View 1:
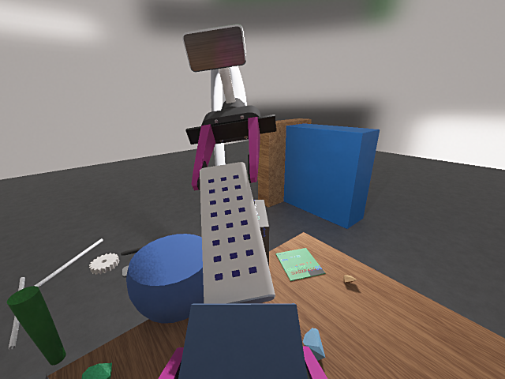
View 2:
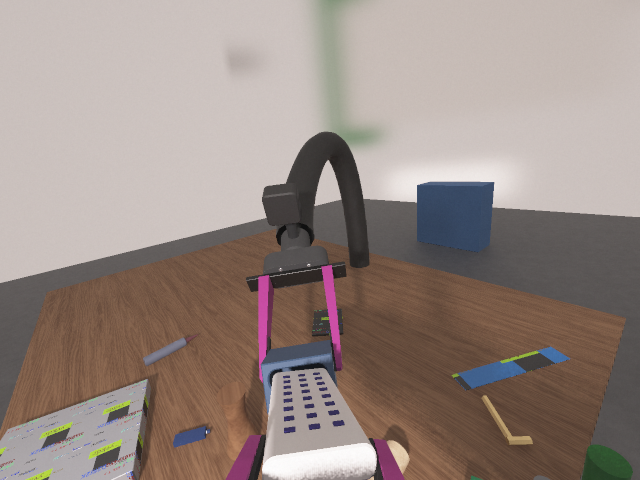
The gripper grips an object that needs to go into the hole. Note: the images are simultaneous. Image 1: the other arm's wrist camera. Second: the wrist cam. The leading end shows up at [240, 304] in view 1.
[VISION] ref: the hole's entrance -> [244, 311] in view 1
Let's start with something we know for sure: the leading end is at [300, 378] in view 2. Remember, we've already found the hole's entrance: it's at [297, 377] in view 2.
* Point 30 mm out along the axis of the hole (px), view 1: [245, 264]
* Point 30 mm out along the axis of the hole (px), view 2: [293, 394]
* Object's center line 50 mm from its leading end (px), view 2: [305, 401]
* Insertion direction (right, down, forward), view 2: [0.02, 0.08, 1.00]
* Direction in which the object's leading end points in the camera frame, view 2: [-0.13, 0.20, 0.97]
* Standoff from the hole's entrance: 3.7 mm
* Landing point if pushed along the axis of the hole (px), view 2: [301, 376]
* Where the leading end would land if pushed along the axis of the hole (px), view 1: [240, 311]
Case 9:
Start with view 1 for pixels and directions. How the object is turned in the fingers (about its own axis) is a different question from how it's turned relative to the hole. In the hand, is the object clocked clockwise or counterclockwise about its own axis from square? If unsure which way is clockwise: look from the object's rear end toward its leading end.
Counterclockwise
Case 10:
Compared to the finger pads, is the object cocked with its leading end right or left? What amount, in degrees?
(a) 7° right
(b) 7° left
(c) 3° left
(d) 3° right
a
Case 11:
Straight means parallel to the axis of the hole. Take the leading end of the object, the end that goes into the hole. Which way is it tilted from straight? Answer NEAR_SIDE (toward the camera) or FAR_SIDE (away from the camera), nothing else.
FAR_SIDE
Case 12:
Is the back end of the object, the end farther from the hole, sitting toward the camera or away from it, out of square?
Toward the camera
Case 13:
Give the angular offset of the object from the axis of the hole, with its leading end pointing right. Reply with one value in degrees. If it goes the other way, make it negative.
10
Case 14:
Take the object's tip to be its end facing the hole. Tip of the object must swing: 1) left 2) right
1
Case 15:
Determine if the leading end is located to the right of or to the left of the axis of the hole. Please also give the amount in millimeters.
Left, 2.5 mm
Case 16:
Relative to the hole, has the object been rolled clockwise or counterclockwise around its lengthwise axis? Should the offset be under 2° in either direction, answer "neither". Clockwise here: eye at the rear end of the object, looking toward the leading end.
Clockwise
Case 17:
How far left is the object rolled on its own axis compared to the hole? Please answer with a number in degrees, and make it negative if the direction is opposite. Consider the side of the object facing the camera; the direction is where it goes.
6
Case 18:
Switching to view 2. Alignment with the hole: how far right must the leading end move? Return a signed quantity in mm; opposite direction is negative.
-2.3
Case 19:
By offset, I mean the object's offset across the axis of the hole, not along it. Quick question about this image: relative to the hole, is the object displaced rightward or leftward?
It's displaced rightward.
